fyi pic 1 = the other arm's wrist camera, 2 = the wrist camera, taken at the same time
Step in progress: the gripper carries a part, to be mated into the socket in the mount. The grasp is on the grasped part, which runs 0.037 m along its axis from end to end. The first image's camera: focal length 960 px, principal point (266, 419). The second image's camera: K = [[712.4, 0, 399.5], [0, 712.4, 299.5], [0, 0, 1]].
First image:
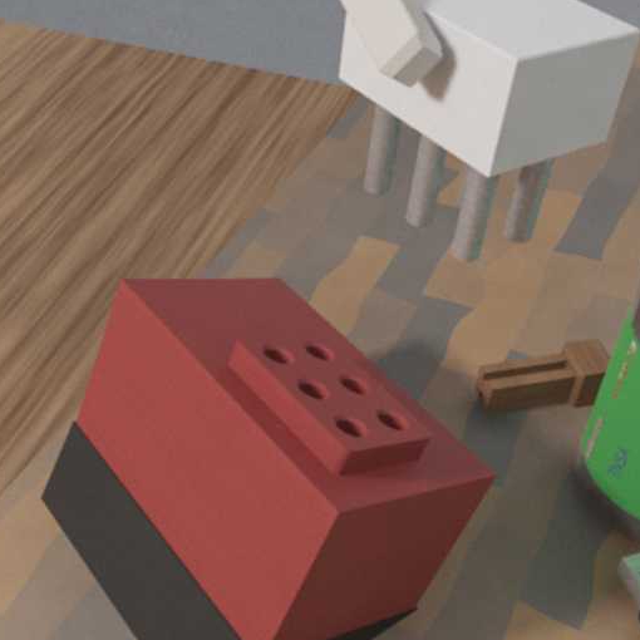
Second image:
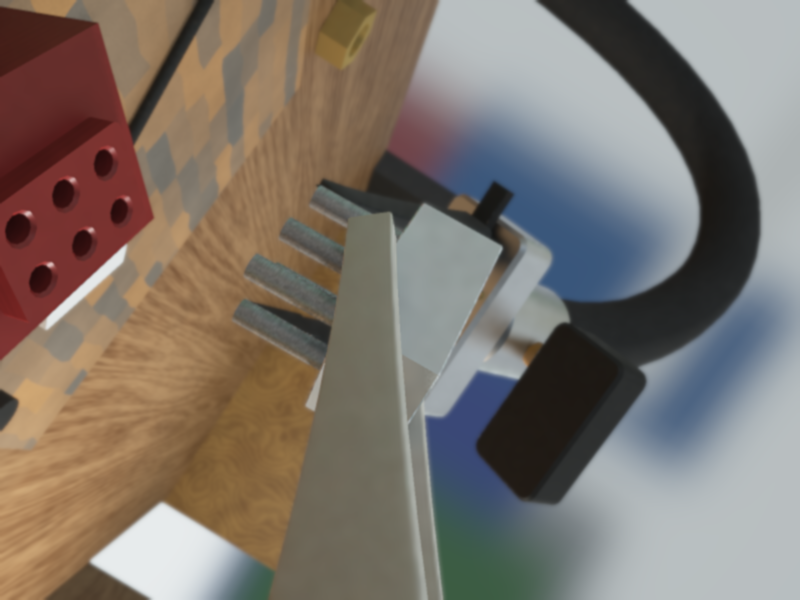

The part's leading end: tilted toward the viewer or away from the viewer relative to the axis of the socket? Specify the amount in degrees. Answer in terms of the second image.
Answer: toward, 13°
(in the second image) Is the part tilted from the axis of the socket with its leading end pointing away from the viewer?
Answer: no
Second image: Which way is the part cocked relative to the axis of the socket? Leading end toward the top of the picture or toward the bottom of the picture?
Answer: up
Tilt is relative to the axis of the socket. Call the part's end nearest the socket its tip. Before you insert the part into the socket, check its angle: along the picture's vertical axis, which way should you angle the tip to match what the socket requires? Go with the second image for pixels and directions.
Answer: Down
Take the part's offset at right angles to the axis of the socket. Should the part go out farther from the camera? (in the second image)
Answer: No
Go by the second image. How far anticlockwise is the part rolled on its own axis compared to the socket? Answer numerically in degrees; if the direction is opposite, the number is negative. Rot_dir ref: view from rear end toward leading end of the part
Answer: -2
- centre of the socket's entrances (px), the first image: (334, 386)
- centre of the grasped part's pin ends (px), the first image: (445, 211)
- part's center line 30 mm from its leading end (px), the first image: (482, 41)
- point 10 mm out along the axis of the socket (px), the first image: (353, 345)
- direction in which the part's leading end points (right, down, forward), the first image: [-0.06, 0.73, 0.68]
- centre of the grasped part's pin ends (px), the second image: (278, 251)
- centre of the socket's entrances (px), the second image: (75, 219)
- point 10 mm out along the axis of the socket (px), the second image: (117, 230)
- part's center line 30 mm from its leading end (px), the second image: (417, 329)
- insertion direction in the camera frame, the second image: [-0.93, -0.24, 0.26]
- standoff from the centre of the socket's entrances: 42.3 mm
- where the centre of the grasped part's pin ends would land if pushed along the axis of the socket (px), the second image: (93, 204)
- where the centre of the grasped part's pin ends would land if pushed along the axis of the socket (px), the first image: (351, 402)
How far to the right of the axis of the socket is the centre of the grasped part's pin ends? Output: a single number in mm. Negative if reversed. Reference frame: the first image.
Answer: 4.5
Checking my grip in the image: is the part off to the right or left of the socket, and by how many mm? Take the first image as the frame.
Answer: Right, 4.5 mm
